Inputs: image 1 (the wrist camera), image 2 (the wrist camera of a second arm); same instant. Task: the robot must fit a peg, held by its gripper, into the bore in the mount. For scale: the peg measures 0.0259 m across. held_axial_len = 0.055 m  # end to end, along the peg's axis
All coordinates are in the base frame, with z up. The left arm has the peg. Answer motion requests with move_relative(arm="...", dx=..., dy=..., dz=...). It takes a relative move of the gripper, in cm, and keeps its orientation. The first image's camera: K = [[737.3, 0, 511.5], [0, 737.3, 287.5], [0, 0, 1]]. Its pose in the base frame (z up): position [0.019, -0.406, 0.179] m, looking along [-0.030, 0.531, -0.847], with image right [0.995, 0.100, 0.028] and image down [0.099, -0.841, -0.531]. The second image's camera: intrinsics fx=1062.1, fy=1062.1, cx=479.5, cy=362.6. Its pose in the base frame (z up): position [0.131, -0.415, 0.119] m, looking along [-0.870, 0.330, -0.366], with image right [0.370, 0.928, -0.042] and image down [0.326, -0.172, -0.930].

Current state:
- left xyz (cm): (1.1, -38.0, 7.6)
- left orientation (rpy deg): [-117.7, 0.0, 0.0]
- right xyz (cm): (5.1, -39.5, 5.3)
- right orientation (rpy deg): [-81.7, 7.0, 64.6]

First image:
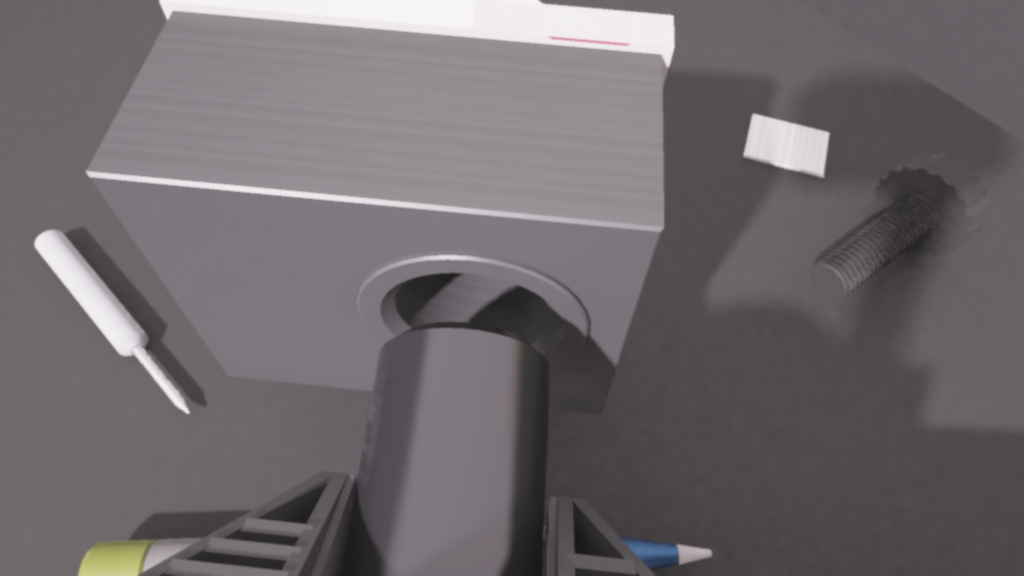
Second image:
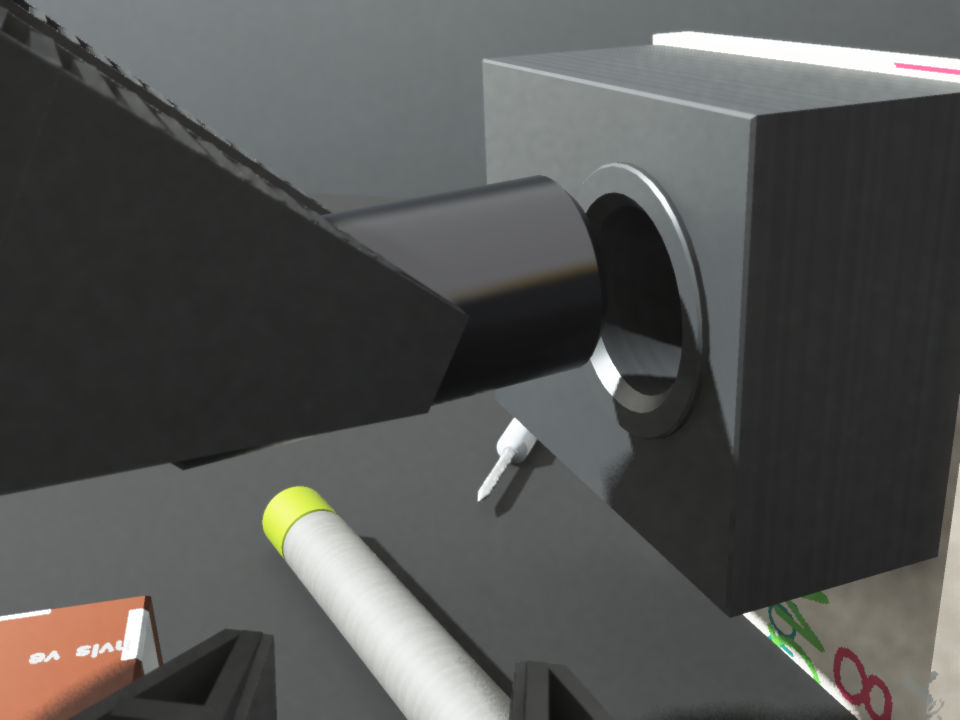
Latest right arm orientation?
[-81.7, 7.0, 64.6]
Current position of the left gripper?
(1.1, -38.0, 7.6)
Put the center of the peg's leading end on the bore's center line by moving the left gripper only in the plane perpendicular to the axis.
move_relative(arm="left", dx=0.0, dy=0.0, dz=-0.6)
